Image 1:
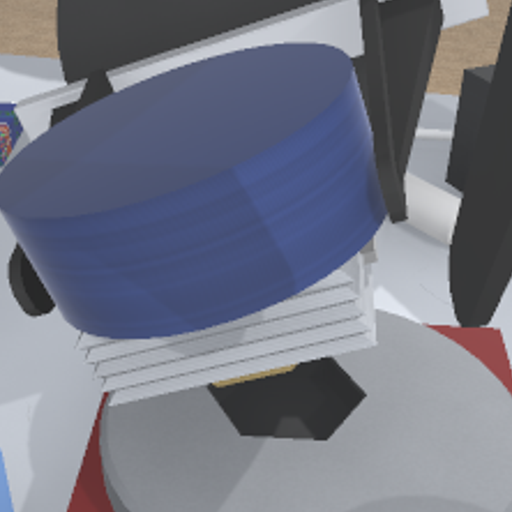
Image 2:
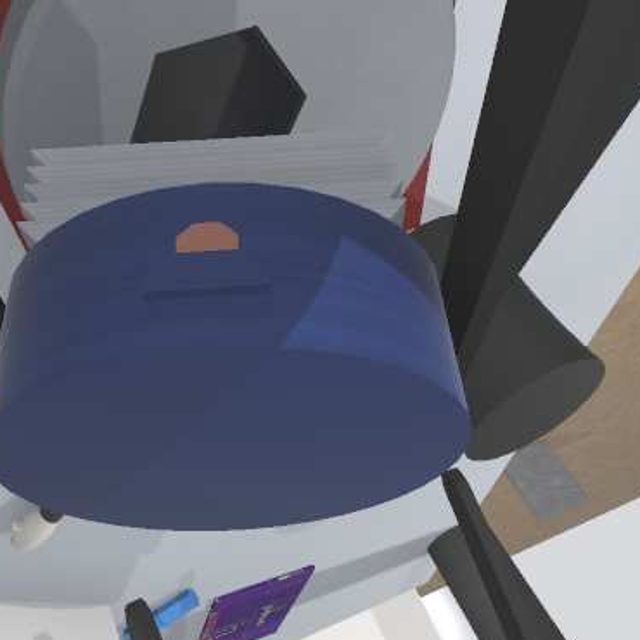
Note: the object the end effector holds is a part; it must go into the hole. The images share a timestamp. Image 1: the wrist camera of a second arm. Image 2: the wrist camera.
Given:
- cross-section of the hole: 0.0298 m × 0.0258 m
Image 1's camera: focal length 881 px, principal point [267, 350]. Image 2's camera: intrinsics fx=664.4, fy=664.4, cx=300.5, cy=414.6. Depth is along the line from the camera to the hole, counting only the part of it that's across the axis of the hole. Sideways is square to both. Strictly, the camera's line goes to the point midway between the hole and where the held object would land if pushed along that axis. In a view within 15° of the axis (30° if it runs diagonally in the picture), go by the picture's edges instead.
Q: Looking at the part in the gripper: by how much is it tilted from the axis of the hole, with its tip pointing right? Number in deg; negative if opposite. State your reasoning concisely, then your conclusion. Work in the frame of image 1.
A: Tip at [258, 336]
30 mm back along its center line: [196, 193]
If it were straight, that would be at [263, 182]
The difference has a component of 67.1 px left
At about 6.33 px/mm, that's 67.1 / 6.33 = 10.6 mm
Its rear end leans asin(10.6 / 30) = 21° that way, so its tip points right
Answer: 21
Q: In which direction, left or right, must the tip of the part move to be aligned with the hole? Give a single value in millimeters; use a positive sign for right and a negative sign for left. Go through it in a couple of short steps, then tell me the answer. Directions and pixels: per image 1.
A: Tip at [258, 336], hole at [286, 390]
Gap along the axis ≈ 15.5 mm
Pushed straight in, it lands at [256, 403]
Its miss has a component of 28.8 px left
Scale that way ≈ 5.26 px/mm
Offset = 28.8 / 5.26 = 5.5 mm
Answer: 5.5
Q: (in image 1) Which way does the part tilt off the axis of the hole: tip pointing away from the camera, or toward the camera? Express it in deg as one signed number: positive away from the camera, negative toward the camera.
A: 1
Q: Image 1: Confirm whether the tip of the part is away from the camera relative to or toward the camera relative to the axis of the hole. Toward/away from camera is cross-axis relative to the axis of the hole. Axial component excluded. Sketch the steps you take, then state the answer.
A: Image 1: tip at [258, 336], hole at [286, 390]
Image 2: tip at [227, 214], hole at [219, 123]
Let g be the gap along the axis, d the offset away from image 1's camera, and s the offset to the right in image 1
s ≈ -5.5 mm
In image 1 it looks 9.3 mm out along the axis: 0.77 g + 0.63 d + 0.01 s = 9.3
In image 2 it looks 10.9 mm out along the axis: 0.61 g - 0.74 d + 0.28 s = 10.9
Solving: g = 15.5 mm, d = -4.1 mm
Answer: Toward
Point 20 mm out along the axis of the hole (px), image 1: [291, 304]
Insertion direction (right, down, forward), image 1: [-0.03, 0.80, 0.60]
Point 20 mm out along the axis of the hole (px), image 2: [269, 199]
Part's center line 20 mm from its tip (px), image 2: [229, 317]
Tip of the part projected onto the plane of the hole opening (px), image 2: [192, 155]
